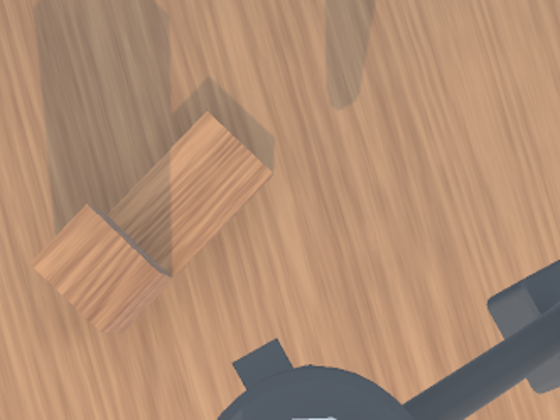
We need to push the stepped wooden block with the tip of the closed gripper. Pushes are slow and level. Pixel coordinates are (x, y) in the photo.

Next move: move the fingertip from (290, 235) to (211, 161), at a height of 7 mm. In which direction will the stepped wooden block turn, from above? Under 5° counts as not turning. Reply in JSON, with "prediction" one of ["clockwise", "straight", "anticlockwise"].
{"prediction": "anticlockwise"}
